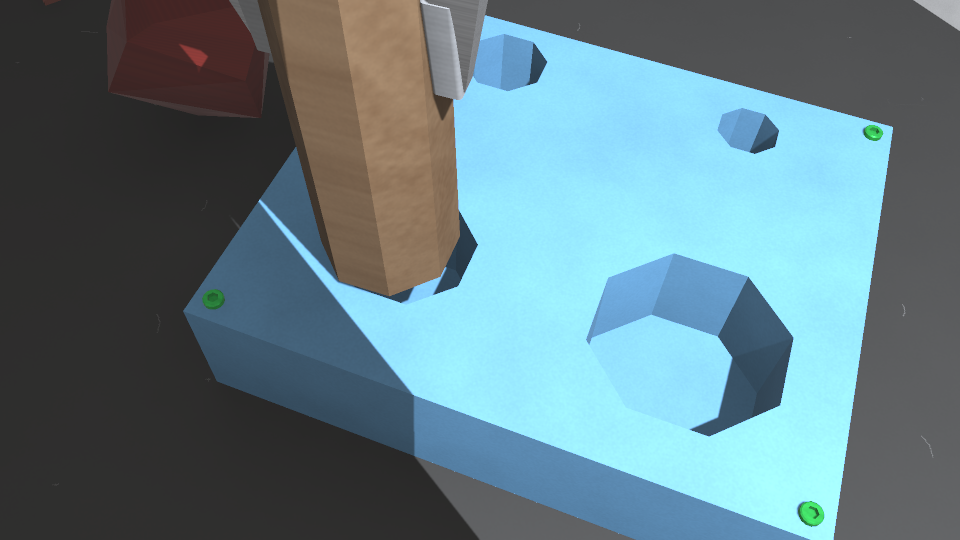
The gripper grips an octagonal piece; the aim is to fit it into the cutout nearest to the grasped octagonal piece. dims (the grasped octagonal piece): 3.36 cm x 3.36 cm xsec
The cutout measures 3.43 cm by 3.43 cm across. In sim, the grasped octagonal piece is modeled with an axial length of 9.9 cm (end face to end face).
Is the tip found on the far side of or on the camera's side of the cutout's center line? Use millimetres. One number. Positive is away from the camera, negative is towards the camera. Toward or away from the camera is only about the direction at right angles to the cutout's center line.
1.0
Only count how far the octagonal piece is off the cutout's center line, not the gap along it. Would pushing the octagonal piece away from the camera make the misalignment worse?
Yes
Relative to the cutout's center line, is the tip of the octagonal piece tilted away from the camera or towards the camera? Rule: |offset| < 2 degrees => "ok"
ok
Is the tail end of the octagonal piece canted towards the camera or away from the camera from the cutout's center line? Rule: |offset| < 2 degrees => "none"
none
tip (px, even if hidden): (391, 241)
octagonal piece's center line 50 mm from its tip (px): (369, 100)
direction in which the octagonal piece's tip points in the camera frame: [0.01, 0.58, 0.81]
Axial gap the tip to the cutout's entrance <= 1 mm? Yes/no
yes
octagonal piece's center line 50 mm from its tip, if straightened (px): (378, 103)
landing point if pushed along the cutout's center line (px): (391, 243)
